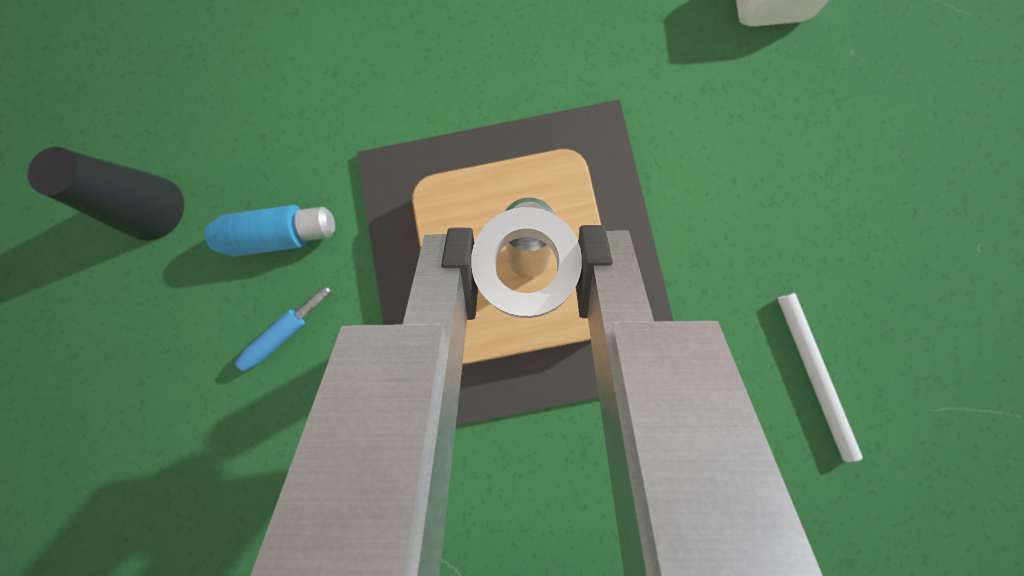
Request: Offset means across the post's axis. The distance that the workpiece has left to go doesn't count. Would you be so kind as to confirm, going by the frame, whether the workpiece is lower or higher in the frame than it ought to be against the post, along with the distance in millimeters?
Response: Lower, 13.6 mm
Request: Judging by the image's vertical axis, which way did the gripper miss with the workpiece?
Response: Down
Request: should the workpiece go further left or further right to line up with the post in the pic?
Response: further right
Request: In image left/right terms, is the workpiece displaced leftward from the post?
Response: Yes
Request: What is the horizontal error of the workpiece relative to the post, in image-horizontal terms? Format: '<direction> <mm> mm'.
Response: left 0.8 mm
